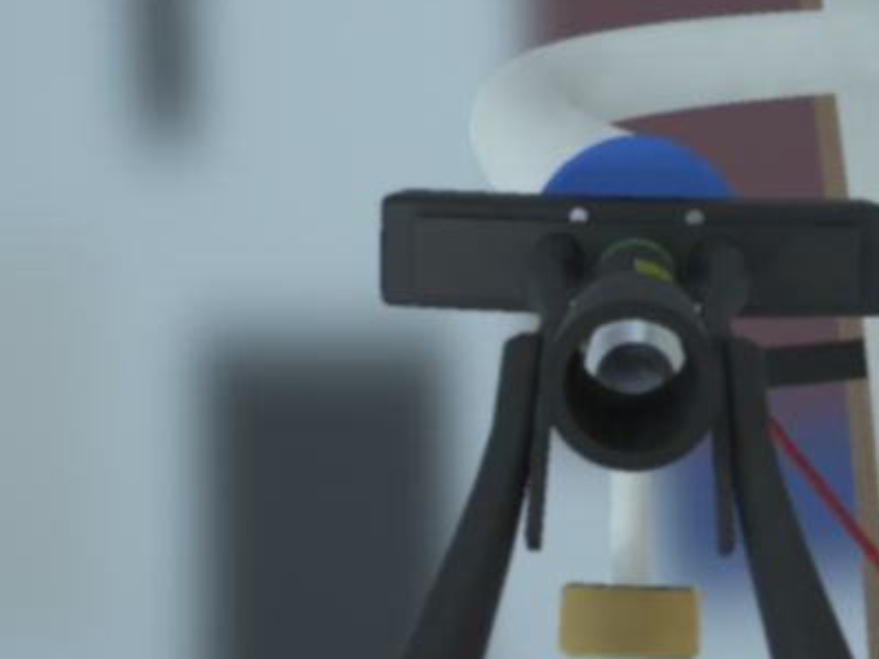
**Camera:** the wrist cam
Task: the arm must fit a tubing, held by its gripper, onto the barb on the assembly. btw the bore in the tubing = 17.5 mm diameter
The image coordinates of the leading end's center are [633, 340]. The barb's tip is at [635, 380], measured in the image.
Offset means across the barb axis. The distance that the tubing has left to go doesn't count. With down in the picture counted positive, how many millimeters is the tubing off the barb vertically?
-7 mm

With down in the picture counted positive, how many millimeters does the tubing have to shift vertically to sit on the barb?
7 mm

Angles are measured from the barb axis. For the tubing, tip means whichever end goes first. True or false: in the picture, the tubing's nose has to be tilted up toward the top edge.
True

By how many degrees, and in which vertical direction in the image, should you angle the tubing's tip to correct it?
3° up

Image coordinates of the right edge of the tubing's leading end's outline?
[703, 339]

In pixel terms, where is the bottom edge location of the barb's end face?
[635, 417]

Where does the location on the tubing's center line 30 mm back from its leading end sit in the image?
[632, 379]

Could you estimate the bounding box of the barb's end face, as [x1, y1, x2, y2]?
[595, 341, 675, 417]

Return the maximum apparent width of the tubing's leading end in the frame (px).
142 px

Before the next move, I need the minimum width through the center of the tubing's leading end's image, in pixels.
137 px

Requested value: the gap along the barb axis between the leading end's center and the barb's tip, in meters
0.003 m

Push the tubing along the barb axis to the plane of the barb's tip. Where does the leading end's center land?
[633, 336]
